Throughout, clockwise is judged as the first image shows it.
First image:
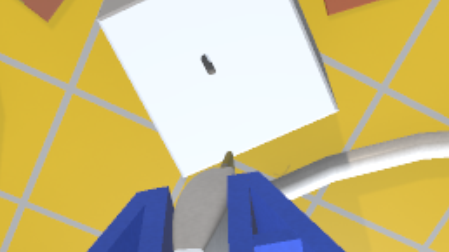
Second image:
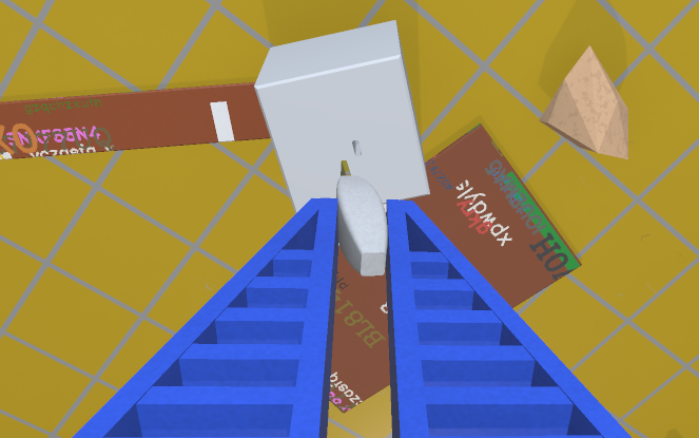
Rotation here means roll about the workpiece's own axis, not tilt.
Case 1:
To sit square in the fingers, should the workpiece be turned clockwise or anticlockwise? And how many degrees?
anticlockwise, 3°

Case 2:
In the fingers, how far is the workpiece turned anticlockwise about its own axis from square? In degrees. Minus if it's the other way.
-3

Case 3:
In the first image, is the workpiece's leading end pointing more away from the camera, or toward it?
away
